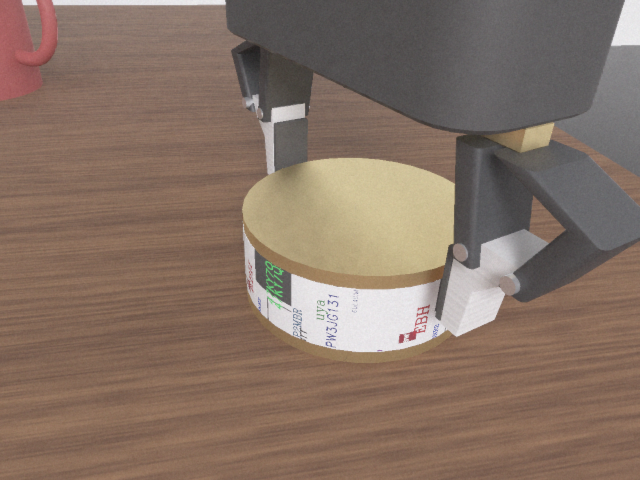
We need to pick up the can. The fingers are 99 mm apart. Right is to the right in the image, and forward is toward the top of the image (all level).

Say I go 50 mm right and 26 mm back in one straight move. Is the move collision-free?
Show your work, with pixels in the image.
Path of the gripper's tip: (357, 231) to (520, 276)
Height above the table: 27 mm to 27 mm
After 4 mm, a finger hits the can at (310, 177).
Answer: No
